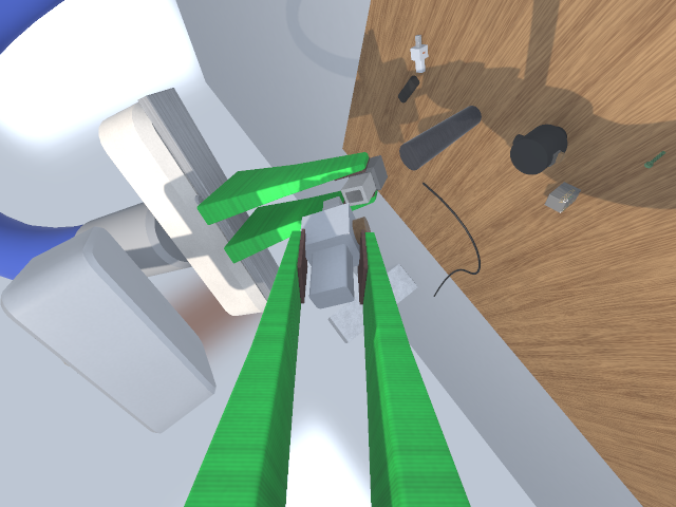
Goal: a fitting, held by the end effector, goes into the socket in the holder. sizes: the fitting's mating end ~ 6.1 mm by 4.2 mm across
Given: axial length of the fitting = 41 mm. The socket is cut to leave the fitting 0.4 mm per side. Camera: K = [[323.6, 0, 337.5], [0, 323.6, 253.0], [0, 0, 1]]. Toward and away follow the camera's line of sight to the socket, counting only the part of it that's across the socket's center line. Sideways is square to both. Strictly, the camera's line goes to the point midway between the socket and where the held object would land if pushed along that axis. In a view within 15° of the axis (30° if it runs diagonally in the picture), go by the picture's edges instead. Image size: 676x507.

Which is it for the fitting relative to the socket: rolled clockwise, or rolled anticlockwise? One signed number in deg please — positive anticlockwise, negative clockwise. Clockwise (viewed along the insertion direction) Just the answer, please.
-2
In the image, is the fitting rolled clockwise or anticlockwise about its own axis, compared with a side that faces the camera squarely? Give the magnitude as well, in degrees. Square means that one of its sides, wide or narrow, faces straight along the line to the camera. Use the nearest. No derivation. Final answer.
23° anticlockwise
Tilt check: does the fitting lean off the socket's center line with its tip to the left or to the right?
left
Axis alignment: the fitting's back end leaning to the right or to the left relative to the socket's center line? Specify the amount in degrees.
20° right
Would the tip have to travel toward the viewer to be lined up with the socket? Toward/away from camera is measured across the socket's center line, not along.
no
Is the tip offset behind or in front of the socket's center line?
in front
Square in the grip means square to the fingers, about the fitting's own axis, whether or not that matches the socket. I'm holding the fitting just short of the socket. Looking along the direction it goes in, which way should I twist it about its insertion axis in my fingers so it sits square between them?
Clockwise
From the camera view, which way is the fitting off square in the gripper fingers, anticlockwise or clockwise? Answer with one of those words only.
anticlockwise
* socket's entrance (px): [354, 196]
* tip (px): [333, 203]
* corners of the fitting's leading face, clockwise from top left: [323, 201], [339, 195], [343, 204], [327, 210]
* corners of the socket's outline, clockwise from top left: [344, 193], [359, 190], [363, 200], [348, 203]
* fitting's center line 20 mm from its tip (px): [332, 242]
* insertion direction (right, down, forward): [0.34, -0.61, 0.72]
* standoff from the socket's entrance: 21.5 mm
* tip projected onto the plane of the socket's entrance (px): [352, 176]
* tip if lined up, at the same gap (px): [336, 224]
